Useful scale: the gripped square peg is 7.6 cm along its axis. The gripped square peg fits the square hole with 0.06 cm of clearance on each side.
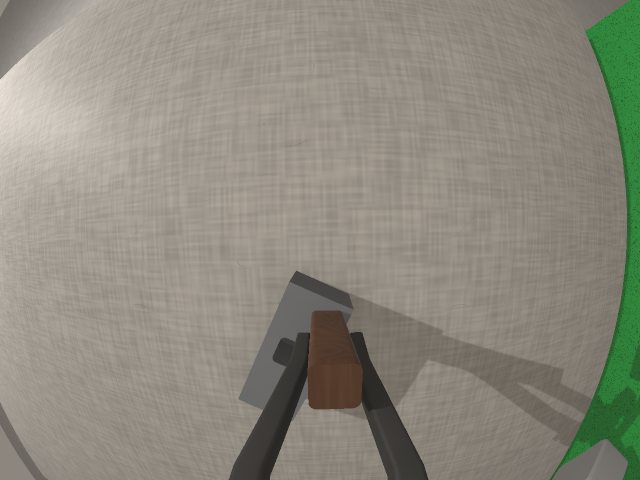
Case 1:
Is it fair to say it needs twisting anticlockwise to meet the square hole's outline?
No

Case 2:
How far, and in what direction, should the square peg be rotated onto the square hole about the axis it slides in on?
25 degrees clockwise

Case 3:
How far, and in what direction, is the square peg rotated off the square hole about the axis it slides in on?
25 degrees counterclockwise

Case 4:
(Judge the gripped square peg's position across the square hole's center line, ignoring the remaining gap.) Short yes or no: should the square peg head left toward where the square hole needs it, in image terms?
Yes

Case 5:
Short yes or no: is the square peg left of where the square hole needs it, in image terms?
No

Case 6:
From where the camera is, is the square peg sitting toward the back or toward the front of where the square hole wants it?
front

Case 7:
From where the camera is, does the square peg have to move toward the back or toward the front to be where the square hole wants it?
back

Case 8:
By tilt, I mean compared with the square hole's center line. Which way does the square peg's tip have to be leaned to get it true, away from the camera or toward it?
Toward

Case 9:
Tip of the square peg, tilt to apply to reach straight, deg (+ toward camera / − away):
4°
